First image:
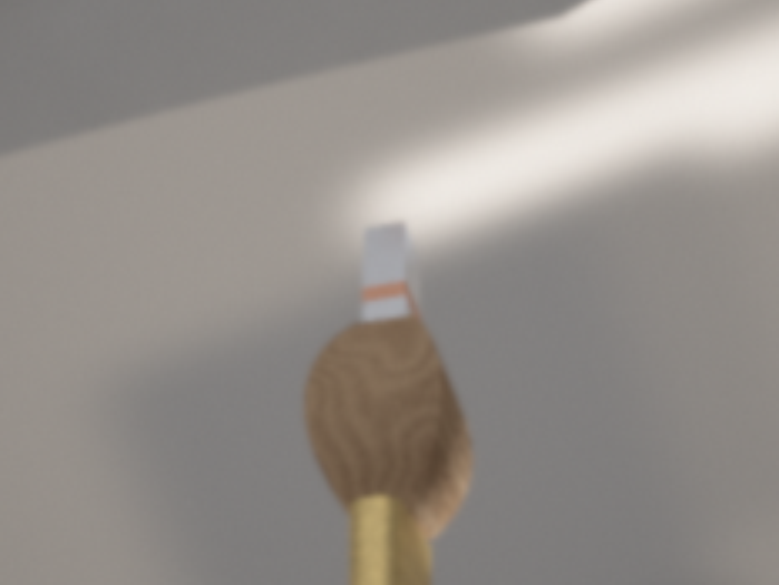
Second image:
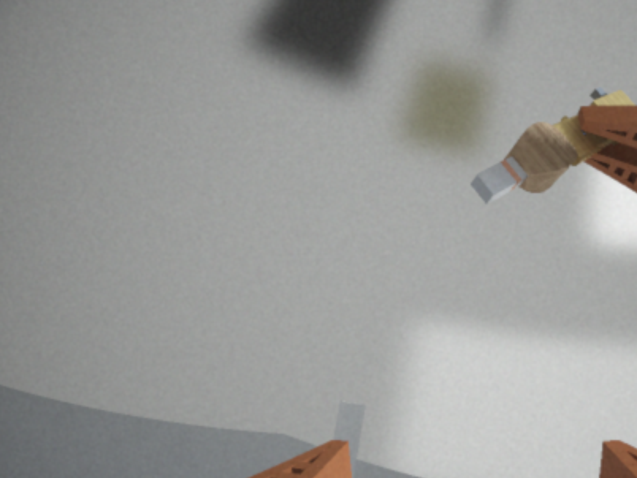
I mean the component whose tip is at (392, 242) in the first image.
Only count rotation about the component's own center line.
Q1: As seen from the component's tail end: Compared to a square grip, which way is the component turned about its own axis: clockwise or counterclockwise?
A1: Counterclockwise

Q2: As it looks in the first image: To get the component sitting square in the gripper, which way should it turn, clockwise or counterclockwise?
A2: Clockwise
